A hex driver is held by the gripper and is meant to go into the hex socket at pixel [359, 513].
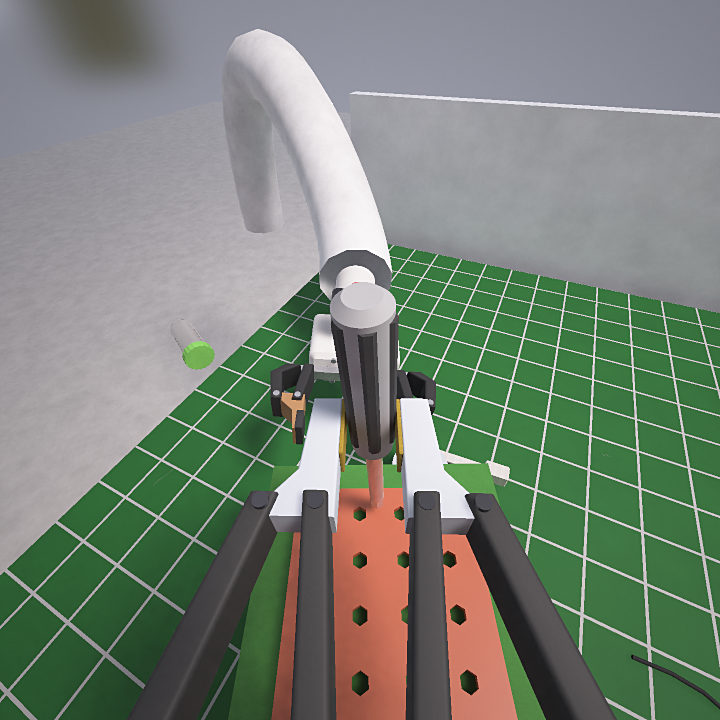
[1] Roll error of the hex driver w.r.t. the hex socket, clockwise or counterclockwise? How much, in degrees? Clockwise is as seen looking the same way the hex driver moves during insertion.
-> clockwise, 1 degree
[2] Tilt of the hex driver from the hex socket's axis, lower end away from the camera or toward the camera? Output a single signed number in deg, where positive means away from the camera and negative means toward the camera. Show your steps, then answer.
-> Lower end at (377, 502)
50 mm back along its center line: (374, 463)
If it were straight, that would be at (378, 454)
The difference has a component of 8.4 px toward the camera
At about 2.02 px/mm, that's 8.4 / 2.02 = 4.2 mm
Its top leans asin(4.2 / 50) = 5° that way, so its lower end points away from the camera
Answer: 5
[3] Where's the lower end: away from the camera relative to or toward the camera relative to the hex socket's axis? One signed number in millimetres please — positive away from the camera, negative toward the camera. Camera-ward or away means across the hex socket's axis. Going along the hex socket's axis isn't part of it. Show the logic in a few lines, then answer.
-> Lower end at (377, 502), hex socket at (359, 513)
Gap along the axis ≈ 7.9 mm
Pushed straight in, it lands at (377, 508)
Its miss has a component of 5.4 px away from the camera
Scale that way ≈ 1.79 px/mm
Offset = 5.4 / 1.79 = 3.0 mm
Answer: 3.0
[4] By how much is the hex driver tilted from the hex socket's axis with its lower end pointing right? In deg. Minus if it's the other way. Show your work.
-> Lower end at (377, 502)
50 mm back along its center line: (374, 463)
If it were straight, that would be at (378, 454)
The difference has a component of 4.5 px left
At about 2.24 px/mm, that's 4.5 / 2.24 = 2.0 mm
Its top leans asin(2.0 / 50) = 2° that way, so its lower end points right
Answer: 2
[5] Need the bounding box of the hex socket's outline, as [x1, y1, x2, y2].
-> [353, 507, 366, 521]
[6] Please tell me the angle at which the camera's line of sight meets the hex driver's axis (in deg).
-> 19 degrees
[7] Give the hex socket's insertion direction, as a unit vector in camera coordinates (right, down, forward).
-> [0.02, 0.71, 0.71]
